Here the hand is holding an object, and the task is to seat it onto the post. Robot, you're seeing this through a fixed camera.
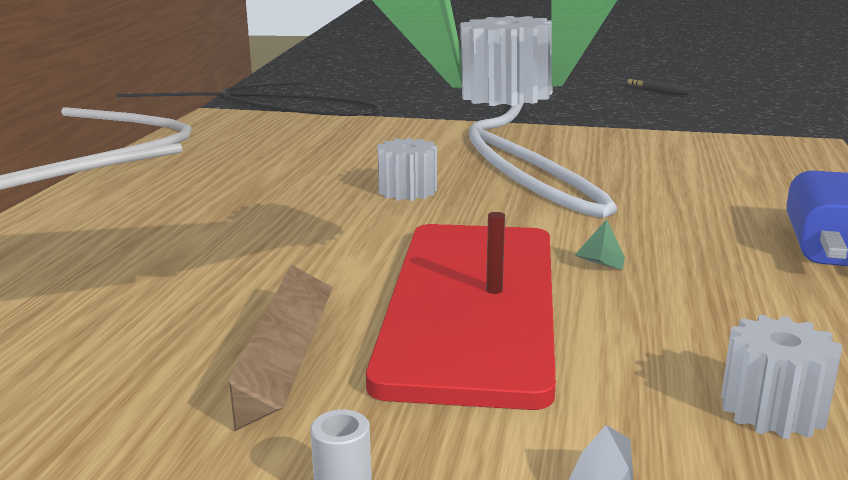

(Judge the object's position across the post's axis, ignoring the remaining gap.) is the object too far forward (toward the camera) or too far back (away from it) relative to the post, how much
too far forward, 2.9 mm
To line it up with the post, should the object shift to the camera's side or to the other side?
the other side
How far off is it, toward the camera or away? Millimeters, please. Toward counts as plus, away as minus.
+2.9 mm
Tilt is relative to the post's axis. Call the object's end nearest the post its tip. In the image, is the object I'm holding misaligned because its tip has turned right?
Yes
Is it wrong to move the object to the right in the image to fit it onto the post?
Yes
